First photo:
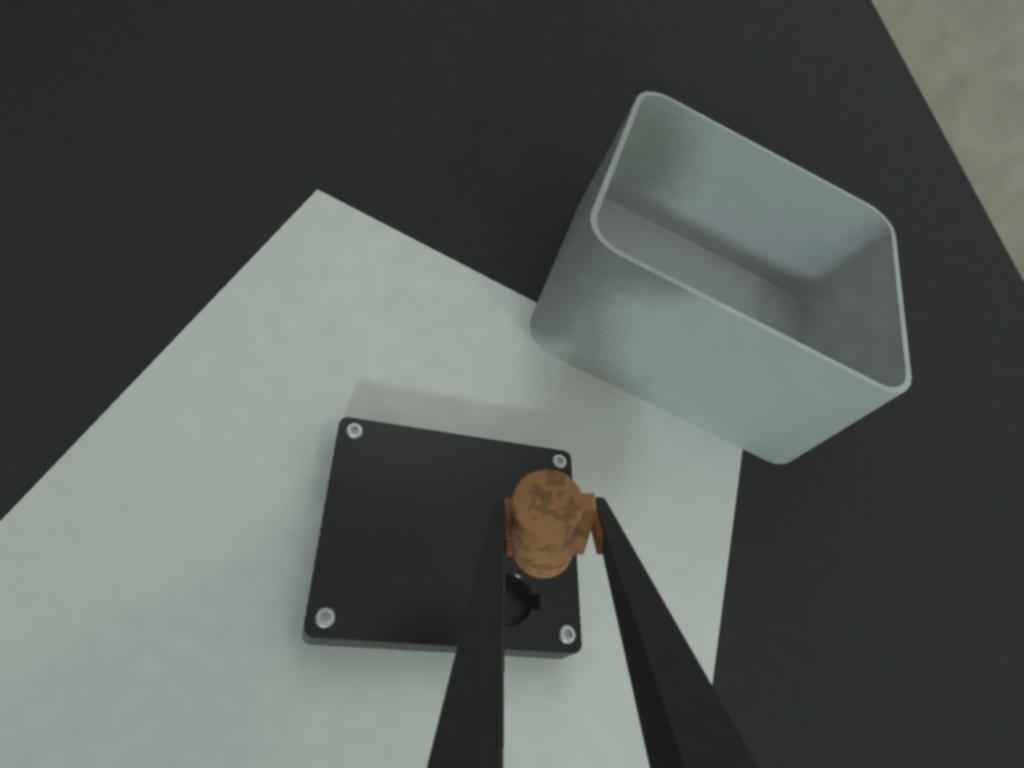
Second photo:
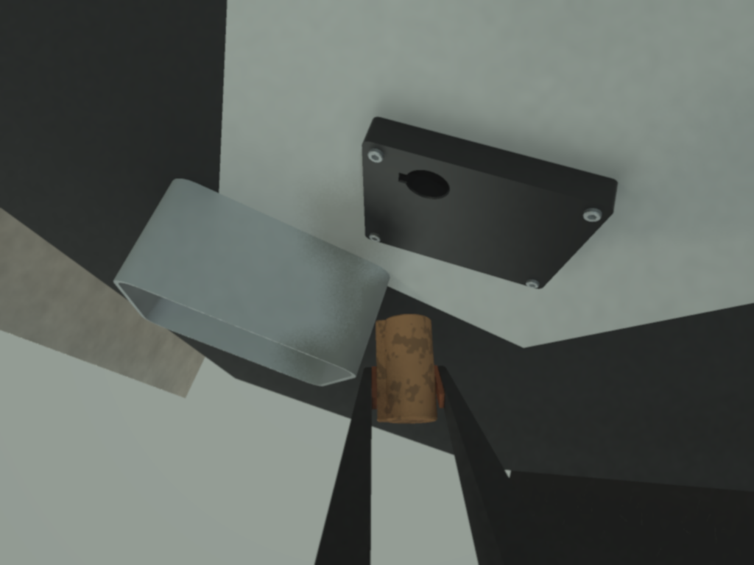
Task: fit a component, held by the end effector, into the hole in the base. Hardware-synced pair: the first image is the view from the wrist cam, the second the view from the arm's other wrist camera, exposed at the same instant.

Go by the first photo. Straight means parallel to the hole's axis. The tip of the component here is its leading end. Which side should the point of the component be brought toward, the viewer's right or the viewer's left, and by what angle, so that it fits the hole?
The viewer's left, 19°
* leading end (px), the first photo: [542, 548]
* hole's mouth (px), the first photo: [508, 598]
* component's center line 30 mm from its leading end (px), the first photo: [547, 504]
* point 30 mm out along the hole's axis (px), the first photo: [541, 573]
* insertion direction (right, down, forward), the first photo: [-0.32, 0.51, 0.80]
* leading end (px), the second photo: [407, 321]
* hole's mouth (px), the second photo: [427, 185]
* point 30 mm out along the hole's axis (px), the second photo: [403, 255]
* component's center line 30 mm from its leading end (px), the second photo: [411, 417]
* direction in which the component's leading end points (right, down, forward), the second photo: [-0.02, -0.92, 0.38]
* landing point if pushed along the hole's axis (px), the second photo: [448, 190]
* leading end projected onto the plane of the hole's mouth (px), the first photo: [484, 597]

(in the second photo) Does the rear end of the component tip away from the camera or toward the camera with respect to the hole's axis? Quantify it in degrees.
toward, 2 degrees

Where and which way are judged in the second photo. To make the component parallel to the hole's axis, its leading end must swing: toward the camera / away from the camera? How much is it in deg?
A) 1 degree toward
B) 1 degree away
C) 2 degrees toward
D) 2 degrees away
C

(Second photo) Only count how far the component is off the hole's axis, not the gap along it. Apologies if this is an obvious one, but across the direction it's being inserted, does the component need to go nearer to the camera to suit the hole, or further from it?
further

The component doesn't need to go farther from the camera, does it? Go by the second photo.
Yes, it does.

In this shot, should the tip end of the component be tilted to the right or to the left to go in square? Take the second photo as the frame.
It should be tilted to the right.

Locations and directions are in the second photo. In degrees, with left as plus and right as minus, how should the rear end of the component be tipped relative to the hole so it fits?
+19°
